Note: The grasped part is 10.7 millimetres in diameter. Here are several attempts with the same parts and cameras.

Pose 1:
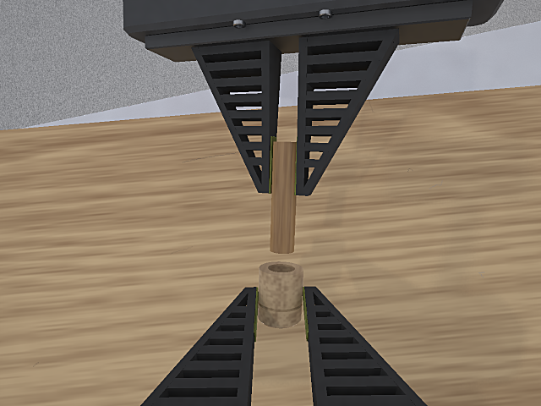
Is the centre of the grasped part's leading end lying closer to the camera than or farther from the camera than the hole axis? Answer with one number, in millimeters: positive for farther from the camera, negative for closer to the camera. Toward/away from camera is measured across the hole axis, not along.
0
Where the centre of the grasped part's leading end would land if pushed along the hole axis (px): (281, 268)
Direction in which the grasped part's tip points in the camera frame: [-0.03, 0.99, 0.14]

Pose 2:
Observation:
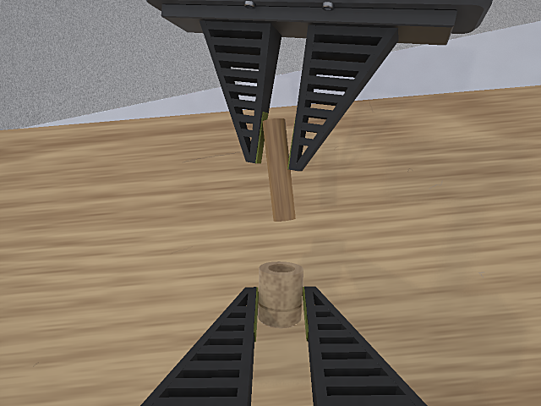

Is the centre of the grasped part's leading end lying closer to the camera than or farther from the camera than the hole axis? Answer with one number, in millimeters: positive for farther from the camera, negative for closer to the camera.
15
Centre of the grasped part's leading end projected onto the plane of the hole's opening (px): (283, 258)
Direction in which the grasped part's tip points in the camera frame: [0.11, 0.99, 0.08]

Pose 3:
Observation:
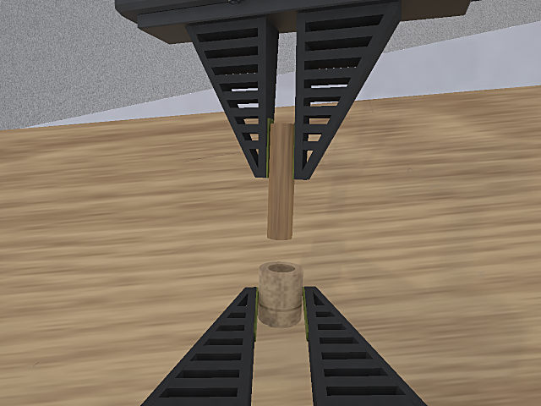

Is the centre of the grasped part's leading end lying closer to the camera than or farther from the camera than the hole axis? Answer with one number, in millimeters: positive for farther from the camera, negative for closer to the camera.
-4
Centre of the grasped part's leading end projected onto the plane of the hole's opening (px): (278, 271)
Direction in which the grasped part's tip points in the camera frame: [-0.03, 0.99, 0.14]

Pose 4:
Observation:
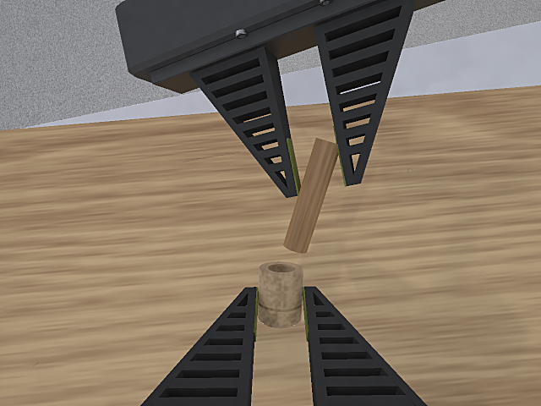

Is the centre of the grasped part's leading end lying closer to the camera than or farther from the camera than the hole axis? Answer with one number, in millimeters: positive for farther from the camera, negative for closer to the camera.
-3
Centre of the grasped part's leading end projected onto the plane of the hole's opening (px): (294, 270)
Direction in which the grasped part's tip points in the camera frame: [-0.28, 0.94, 0.22]

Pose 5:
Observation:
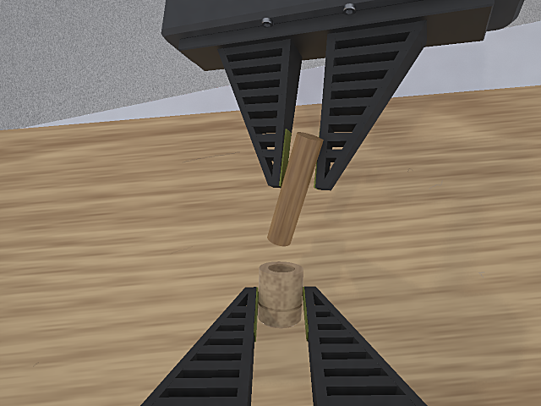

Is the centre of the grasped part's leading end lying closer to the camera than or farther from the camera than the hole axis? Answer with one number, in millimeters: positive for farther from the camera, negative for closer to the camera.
0
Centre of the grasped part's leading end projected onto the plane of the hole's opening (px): (278, 267)
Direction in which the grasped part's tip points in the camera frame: [-0.26, 0.89, 0.38]

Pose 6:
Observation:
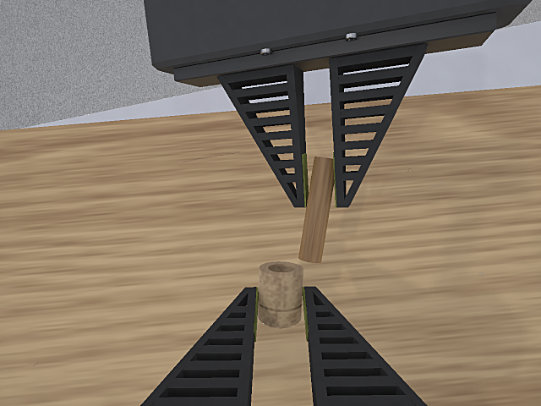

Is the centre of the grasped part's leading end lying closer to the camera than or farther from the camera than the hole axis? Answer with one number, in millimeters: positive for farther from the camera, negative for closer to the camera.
7
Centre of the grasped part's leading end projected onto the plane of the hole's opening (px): (309, 264)
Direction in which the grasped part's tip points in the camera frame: [-0.15, 0.99, 0.09]

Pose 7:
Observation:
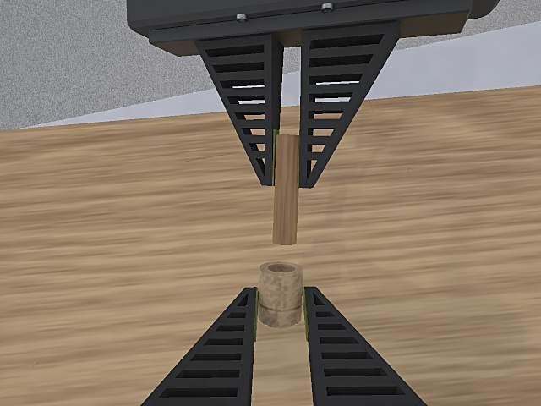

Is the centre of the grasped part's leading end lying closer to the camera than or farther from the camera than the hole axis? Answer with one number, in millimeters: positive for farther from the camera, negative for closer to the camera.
3
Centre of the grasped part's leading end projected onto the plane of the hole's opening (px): (283, 266)
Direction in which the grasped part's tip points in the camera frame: [-0.04, 0.99, 0.14]

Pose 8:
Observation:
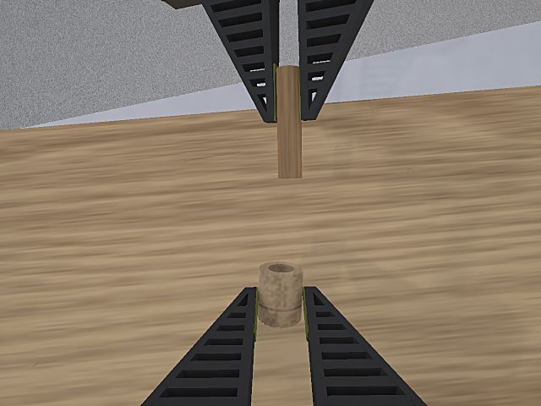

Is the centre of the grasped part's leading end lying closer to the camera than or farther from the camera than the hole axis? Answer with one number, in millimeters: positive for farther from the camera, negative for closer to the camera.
6
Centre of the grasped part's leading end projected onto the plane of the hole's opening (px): (286, 263)
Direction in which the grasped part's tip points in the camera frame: [0.02, 0.99, 0.11]
